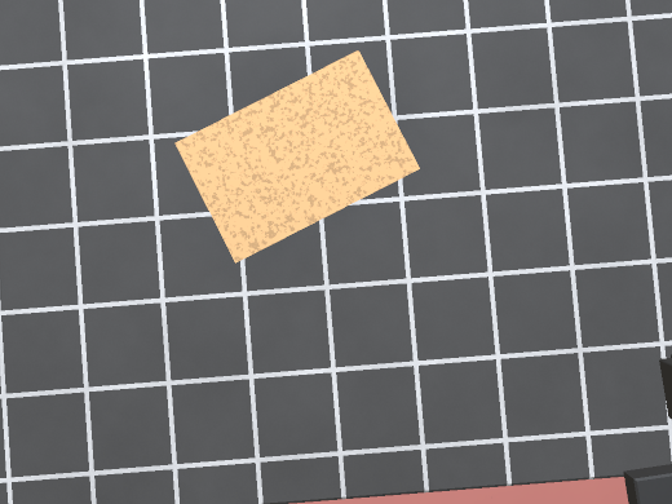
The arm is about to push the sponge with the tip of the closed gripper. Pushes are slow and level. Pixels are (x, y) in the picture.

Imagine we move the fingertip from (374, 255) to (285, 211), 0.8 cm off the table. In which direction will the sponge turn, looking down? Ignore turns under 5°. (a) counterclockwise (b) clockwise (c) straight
b
